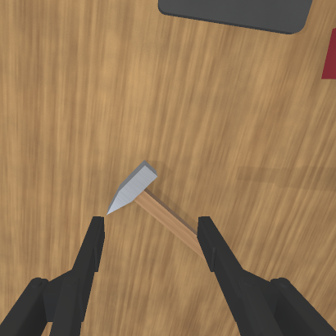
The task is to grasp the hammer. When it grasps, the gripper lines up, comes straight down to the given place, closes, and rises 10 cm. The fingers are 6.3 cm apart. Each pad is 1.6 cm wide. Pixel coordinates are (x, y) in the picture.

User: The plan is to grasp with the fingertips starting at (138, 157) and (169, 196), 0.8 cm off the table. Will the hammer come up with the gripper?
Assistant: Yes
